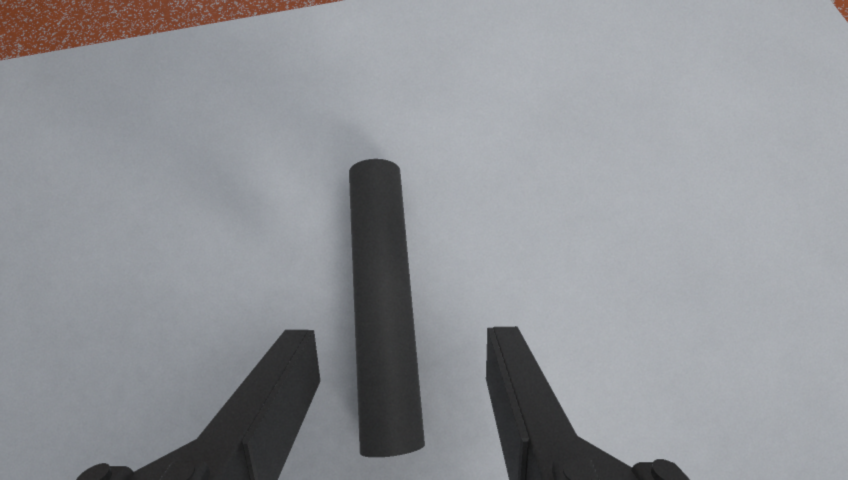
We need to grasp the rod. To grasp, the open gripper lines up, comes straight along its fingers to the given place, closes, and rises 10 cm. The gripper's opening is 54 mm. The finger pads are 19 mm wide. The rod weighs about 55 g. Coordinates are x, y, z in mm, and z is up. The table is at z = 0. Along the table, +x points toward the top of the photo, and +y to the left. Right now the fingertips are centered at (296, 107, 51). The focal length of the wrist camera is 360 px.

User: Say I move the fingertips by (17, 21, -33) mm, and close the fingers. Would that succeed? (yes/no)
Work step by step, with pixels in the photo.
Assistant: Open fingertips: (295, 314) and (422, 313)
Their height above the table: 18 mm
Way in: clear.
The fingers overlap it by 16 mm from their tips.
Width at the pads: 24 mm
Once gripped, the pads press on it about 5° from head-on.
Weight: about 55 g
Center of mass: (382, 293)
The pads can hold that.
Answer: yes
